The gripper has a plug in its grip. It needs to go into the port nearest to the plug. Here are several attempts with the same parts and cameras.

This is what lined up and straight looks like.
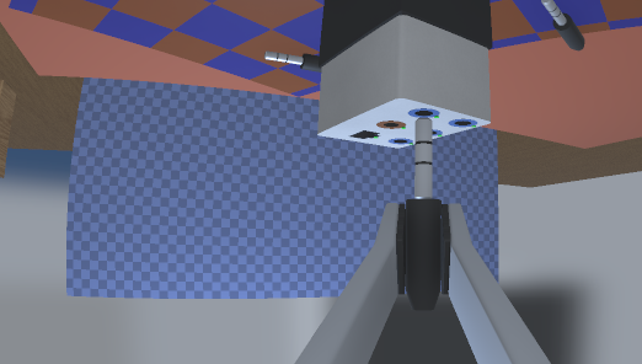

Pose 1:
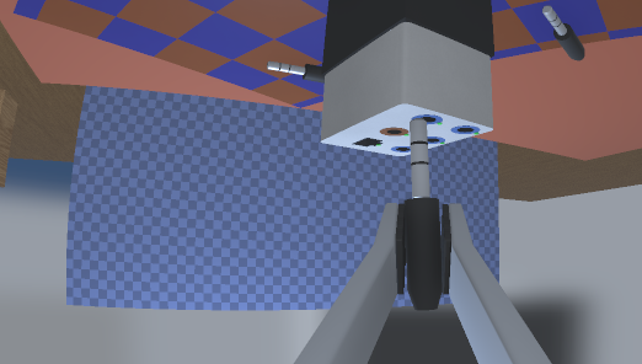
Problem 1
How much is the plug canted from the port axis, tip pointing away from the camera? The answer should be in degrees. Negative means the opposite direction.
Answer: 0.1
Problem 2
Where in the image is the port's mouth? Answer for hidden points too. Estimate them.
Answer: (427, 119)
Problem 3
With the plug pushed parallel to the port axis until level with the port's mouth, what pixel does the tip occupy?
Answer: (418, 119)
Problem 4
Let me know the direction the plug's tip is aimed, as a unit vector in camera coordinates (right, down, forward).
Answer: [-0.04, -0.99, 0.11]

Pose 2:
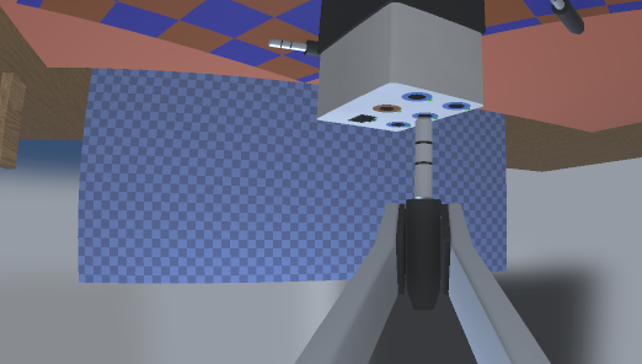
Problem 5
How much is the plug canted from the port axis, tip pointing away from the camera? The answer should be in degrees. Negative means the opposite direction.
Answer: 2.0
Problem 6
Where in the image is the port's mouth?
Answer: (416, 96)
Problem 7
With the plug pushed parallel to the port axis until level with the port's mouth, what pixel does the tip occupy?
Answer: (423, 94)
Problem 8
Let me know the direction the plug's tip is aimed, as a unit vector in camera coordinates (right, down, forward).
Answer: [0.00, -1.00, 0.07]

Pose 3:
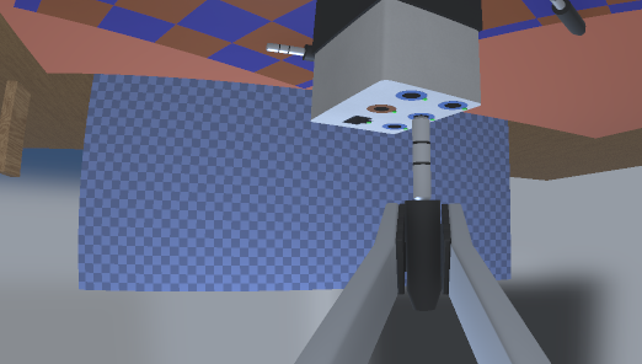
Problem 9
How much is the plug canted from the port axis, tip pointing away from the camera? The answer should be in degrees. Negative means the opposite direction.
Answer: -2.5
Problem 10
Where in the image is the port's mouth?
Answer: (411, 95)
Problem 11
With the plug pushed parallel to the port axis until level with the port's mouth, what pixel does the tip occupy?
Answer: (420, 95)
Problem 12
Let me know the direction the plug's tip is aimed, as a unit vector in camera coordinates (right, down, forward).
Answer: [-0.02, -1.00, 0.01]

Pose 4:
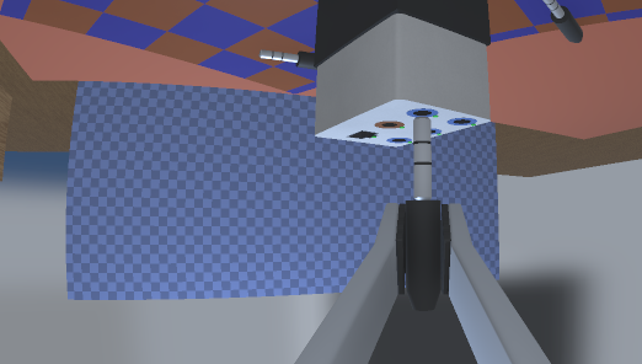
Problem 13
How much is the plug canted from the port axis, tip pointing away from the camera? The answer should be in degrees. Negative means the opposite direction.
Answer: -2.6
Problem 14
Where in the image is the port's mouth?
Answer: (422, 113)
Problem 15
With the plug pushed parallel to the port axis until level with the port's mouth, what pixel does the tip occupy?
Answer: (422, 113)
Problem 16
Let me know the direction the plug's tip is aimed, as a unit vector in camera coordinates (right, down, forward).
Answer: [-0.01, -1.00, 0.01]

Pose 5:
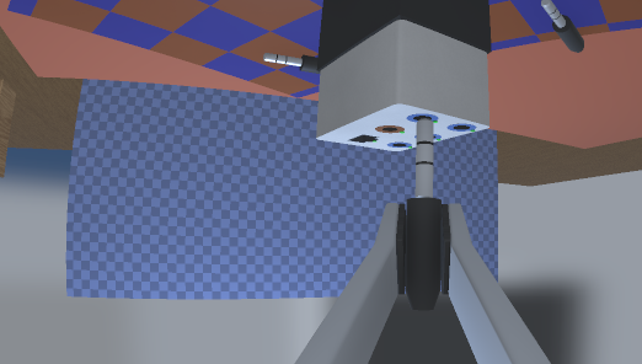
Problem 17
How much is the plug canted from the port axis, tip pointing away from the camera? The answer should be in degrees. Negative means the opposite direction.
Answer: 2.8
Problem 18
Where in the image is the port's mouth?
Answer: (422, 118)
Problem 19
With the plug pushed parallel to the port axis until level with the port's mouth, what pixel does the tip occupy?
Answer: (425, 119)
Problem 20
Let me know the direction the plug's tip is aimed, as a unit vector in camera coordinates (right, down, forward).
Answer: [0.01, -0.99, 0.12]

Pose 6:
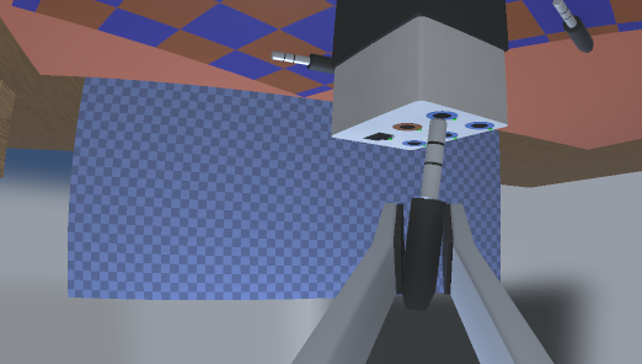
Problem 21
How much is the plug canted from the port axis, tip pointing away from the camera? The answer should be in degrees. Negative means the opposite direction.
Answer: -0.2
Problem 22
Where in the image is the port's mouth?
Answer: (442, 115)
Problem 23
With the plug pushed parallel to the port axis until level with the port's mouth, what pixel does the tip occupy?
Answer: (438, 116)
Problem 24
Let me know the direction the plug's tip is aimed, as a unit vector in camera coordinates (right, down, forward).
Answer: [0.12, -0.99, 0.06]

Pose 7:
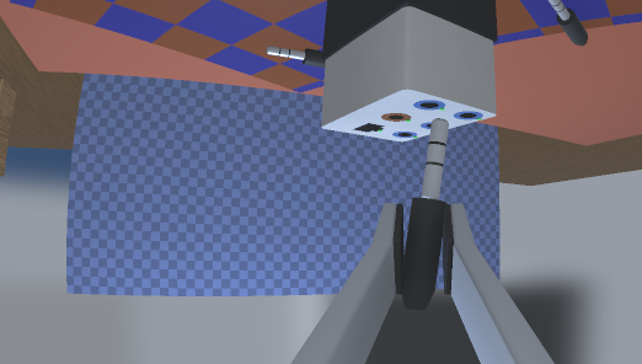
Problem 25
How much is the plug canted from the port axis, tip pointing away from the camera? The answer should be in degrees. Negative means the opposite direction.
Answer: 0.6
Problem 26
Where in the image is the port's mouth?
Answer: (429, 105)
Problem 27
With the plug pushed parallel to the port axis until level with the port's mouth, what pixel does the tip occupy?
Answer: (440, 106)
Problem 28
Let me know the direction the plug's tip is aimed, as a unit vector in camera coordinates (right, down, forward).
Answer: [0.14, -0.99, 0.08]
